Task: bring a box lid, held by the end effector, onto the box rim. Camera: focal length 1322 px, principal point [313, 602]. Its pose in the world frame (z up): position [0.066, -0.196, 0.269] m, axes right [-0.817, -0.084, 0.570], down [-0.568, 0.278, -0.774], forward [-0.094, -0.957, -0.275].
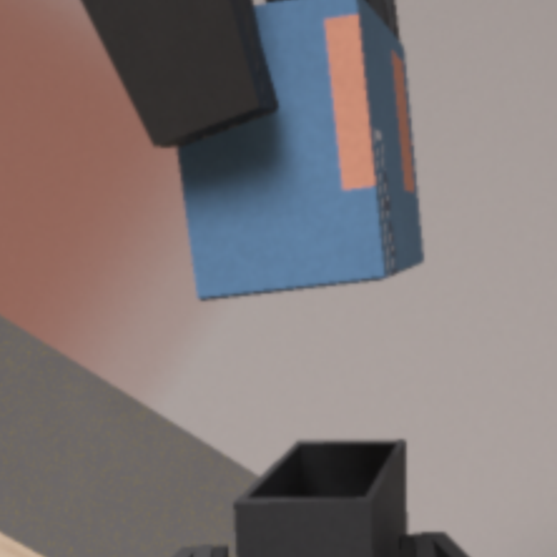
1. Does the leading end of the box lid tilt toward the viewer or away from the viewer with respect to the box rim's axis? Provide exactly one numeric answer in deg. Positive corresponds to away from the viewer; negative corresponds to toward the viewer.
-1
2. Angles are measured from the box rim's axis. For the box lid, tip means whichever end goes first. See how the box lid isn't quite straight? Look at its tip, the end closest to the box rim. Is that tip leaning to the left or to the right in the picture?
Right
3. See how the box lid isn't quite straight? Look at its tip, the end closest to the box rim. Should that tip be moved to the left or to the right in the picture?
Left
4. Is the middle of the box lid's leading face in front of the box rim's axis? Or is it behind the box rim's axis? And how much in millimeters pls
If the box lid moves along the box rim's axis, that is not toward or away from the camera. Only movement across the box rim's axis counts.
3 mm in front
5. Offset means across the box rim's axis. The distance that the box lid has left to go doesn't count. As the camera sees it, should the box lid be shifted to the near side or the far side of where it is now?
the far side
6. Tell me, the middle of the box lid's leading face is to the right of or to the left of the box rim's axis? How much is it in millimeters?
0 mm
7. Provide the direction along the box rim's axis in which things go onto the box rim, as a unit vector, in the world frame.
[-0.60, 0.00, -0.80]
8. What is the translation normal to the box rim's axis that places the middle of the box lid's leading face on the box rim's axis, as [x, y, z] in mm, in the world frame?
[0.4, -3.2, -0.3]
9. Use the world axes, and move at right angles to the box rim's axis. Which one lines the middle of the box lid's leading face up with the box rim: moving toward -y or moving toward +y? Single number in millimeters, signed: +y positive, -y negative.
-3
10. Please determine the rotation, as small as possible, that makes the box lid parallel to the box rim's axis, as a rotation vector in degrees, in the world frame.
[0, -5, 0]
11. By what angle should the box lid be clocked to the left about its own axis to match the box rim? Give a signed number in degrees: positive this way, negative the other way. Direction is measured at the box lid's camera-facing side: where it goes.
0
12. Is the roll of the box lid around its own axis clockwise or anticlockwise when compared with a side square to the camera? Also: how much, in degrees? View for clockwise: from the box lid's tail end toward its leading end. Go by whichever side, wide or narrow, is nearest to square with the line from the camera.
9° clockwise
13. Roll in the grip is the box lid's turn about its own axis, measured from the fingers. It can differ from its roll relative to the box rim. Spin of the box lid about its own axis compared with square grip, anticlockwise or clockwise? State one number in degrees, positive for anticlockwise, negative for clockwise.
8
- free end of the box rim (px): [329, 467]
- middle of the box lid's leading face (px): [325, 279]
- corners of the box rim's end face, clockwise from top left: [233, 502], [297, 440], [405, 439], [370, 502]
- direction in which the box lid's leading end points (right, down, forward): [0.12, 0.96, 0.26]
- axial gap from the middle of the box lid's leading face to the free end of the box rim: 20 mm
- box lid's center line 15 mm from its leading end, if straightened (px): [320, 123]
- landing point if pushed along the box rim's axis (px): [332, 472]
